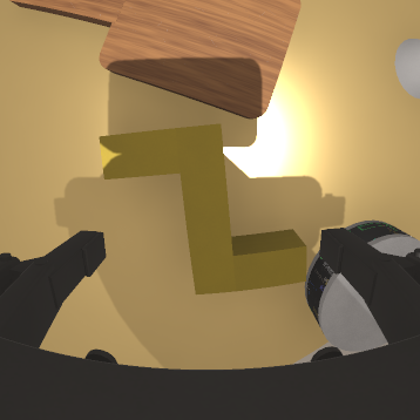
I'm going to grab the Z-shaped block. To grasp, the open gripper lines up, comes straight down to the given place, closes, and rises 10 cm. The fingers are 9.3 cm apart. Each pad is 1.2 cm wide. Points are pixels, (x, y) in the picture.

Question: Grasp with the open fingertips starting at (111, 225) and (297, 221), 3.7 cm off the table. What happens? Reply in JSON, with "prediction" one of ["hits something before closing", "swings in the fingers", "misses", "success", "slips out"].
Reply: {"prediction": "misses"}
